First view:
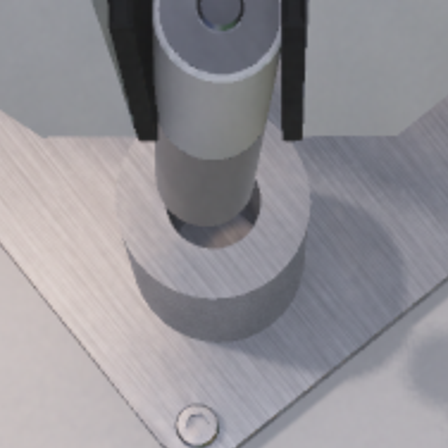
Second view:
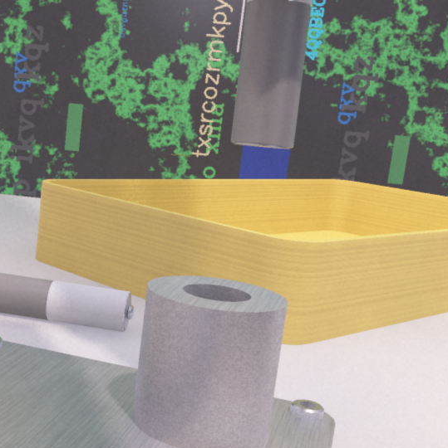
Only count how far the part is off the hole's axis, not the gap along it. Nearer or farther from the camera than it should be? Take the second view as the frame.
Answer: farther
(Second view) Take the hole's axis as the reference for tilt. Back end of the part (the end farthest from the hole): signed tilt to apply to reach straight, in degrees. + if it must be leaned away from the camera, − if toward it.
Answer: -4.1°
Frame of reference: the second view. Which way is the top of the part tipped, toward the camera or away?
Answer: away
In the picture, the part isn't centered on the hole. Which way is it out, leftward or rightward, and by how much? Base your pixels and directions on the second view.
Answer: Rightward, 4.2 mm
